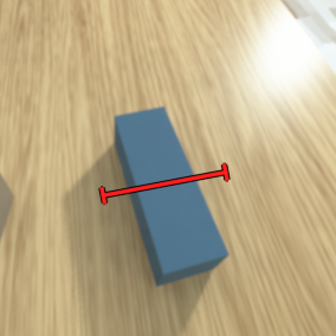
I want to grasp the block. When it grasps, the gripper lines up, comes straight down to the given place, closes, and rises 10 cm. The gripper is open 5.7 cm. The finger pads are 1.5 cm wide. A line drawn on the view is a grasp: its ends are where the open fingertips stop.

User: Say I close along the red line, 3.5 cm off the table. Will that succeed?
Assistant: No
